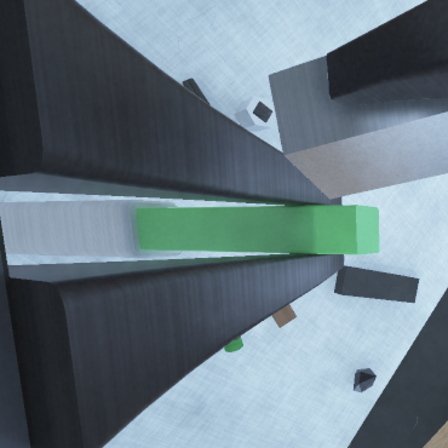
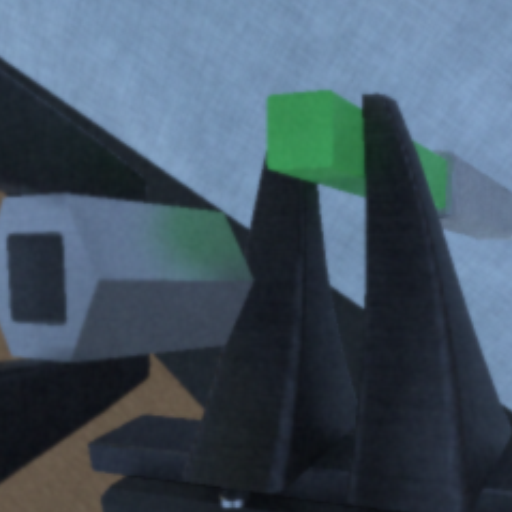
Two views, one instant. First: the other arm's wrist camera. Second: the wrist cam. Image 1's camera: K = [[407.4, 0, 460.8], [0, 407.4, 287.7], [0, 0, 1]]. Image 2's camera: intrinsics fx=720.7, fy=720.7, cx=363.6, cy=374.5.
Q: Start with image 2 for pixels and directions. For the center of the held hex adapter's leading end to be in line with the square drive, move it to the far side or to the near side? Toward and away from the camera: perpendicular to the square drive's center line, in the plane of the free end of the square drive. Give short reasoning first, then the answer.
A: Image 2: leading end at (198, 279), square drive at (299, 130)
Image 1: leading end at (315, 131), square drive at (368, 230)
Let g be the gap along the axis, d the offset away from image 2's camera, and s the offset downward in image 2
s ≈ 21.5 mm
In image 2 it looks 5.8 mm out along the axis: 0.48 g + 0.85 d - 0.2 s = 5.8
In image 1 it looks -7.4 mm out along the axis: 0.88 g + 0.08 d - 0.46 s = -7.4
Solving: g = 1.8 mm, d = 10.8 mm
Final answer: near side

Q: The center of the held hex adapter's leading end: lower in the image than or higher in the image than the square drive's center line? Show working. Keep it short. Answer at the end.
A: Leading end at (198, 279), square drive at (299, 130)
Gap along the axis ≈ 1.8 mm
Pushed straight on, it lands at (205, 279)
Its miss has a component of 163.5 px toward the bottom of the picture
Scale that way ≈ 7.6 px/mm
Offset = 163.5 / 7.6 = 21.5 mm
Final answer: lower

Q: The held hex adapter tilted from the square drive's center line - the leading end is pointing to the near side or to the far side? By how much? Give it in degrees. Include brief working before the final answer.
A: Leading end at (198, 279)
20 mm back along its center line: (72, 278)
If it were straight, that would be at (94, 278)
The difference has a component of 23.8 px to the far side
At about 7.16 px/mm, that's 23.8 / 7.16 = 3.3 mm
Its back end leans asin(3.3 / 20) = 9° that way, so its leading end points to the near side
Final answer: 9° to the near side
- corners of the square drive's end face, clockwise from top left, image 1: (355, 204), (378, 207), (379, 252), (357, 255)
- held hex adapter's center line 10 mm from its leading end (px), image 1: (374, 115)
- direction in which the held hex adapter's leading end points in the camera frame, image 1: [-0.95, 0.13, 0.28]
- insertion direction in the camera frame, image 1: [-0.97, -0.04, 0.26]
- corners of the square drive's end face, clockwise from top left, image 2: (267, 95), (333, 89), (332, 166), (267, 169)
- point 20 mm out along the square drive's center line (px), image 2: (212, 92)
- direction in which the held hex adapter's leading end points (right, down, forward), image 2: [0.52, -0.11, 0.85]
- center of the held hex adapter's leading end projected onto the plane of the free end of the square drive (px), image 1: (304, 132)

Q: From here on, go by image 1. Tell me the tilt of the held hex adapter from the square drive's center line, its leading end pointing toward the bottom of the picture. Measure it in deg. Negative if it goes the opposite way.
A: 10
